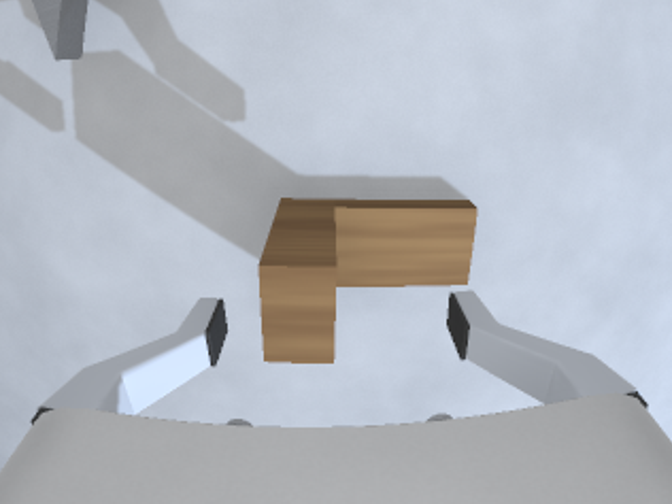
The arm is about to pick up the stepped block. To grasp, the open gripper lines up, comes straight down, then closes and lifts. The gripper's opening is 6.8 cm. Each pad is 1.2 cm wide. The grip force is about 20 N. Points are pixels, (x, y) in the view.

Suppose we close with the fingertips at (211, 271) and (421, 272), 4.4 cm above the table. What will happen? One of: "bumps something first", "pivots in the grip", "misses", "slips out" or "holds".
holds
